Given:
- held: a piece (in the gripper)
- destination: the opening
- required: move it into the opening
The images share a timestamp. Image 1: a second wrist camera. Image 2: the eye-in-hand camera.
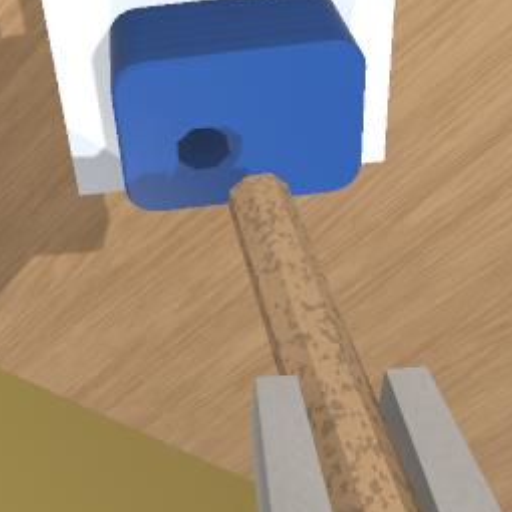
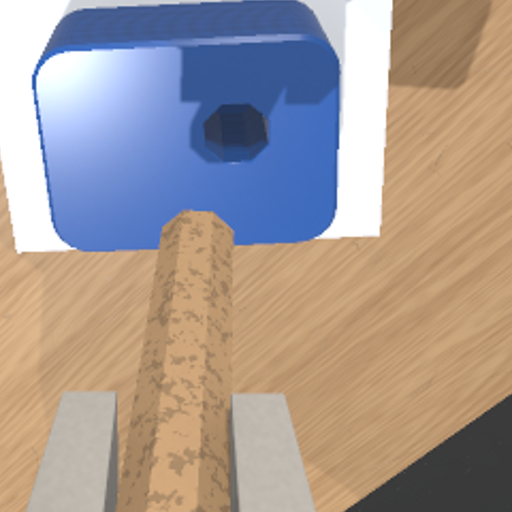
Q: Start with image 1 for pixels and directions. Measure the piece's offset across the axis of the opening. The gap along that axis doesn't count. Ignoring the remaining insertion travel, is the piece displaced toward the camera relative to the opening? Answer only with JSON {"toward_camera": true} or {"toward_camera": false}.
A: {"toward_camera": true}
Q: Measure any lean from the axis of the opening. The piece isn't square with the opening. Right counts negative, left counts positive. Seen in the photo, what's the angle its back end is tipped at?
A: -4°
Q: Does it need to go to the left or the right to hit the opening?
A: left
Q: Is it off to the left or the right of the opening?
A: right
